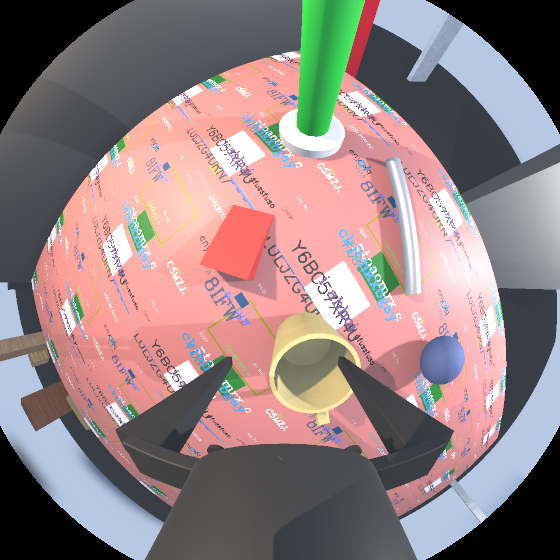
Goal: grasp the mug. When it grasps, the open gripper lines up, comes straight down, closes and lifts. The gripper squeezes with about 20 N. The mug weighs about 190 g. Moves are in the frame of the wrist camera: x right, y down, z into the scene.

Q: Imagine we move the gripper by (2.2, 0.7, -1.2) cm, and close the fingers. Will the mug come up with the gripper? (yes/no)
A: yes

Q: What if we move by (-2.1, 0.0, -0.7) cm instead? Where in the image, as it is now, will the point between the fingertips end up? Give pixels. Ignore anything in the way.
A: (258, 366)

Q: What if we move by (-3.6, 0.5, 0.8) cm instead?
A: (242, 363)

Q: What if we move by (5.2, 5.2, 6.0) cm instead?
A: (327, 379)

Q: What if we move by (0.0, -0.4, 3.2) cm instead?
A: (284, 345)

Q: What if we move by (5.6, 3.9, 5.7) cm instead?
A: (331, 371)

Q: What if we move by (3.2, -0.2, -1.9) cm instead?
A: (330, 369)

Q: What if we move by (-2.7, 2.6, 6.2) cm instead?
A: (259, 360)
